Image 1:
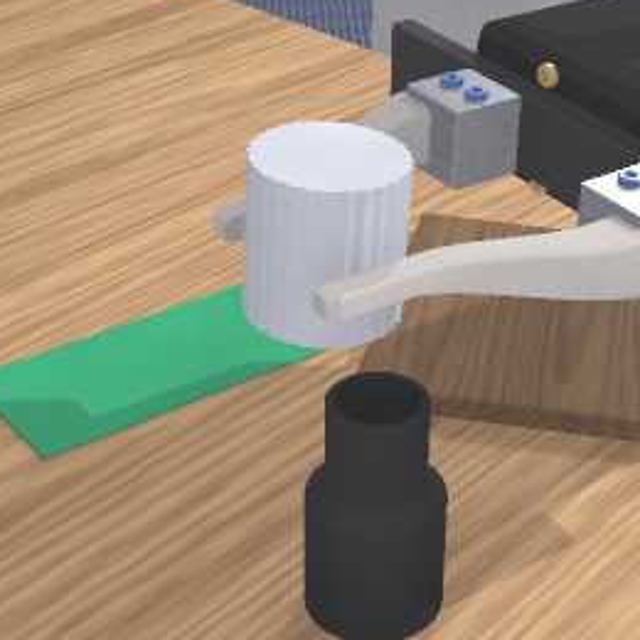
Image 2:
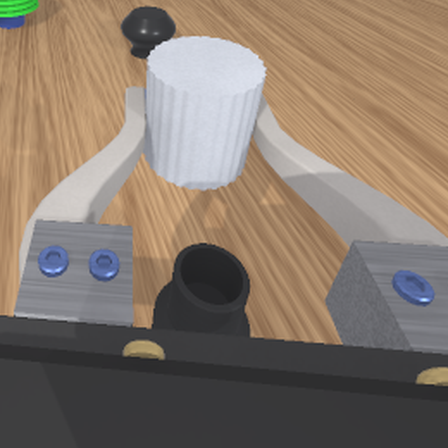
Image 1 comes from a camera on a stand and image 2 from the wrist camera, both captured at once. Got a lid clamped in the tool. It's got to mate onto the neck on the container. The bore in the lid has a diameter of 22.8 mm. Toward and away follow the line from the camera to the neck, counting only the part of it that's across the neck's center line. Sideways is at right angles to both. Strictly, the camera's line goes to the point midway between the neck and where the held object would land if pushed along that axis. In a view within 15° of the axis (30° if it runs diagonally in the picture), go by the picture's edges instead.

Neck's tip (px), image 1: (378, 399)
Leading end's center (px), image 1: (322, 307)
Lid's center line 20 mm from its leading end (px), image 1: (327, 208)
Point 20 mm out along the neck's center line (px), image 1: (379, 313)
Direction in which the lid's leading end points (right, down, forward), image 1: [-0.11, 0.85, 0.51]
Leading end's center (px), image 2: (192, 151)
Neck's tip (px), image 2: (211, 274)
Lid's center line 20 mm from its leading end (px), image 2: (200, 95)
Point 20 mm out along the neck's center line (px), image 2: (221, 228)
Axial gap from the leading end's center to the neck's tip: 30.5 mm
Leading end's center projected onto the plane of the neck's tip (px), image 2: (182, 222)
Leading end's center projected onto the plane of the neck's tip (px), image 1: (322, 444)
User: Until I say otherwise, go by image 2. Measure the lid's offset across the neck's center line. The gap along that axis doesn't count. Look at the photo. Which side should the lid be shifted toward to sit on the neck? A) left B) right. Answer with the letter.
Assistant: B
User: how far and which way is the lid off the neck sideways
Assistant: 11.0 mm left
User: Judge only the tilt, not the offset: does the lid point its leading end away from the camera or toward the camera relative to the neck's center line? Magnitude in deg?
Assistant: Away, 3°
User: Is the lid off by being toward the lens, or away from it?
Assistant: Away from the lens, 15.0 mm.
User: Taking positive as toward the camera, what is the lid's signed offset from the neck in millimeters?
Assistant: -15.0 mm
